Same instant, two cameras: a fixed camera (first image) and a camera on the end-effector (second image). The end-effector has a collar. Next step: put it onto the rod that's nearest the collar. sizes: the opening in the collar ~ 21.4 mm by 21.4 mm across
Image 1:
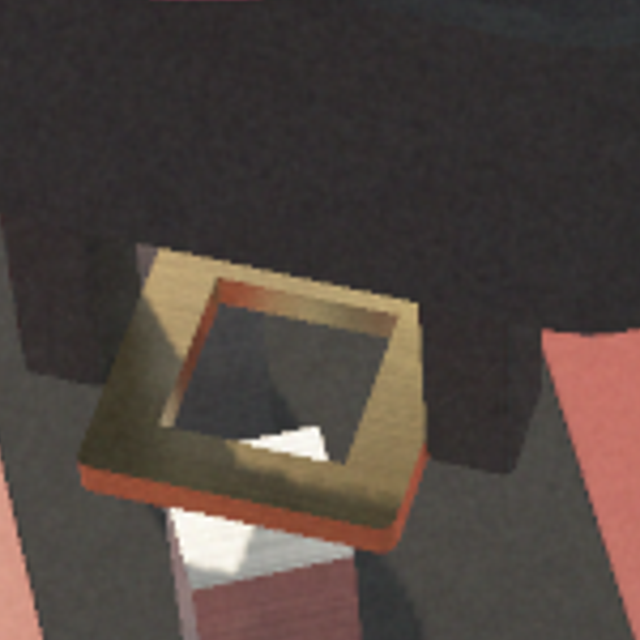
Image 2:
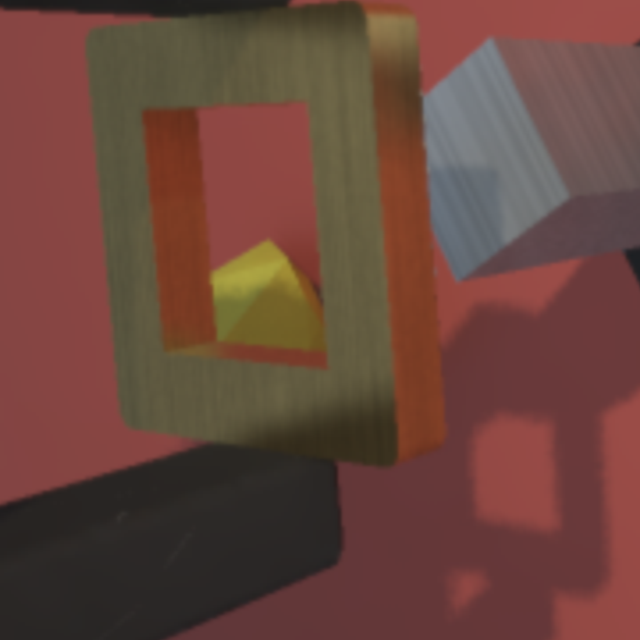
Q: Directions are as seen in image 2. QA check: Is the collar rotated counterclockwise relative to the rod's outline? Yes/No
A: No

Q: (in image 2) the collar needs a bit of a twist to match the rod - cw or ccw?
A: ccw

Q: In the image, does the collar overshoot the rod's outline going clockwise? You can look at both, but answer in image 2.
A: Yes.

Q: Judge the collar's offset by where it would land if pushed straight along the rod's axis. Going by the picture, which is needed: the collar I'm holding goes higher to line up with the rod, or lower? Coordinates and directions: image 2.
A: higher

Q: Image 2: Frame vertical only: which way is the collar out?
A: Toward the bottom
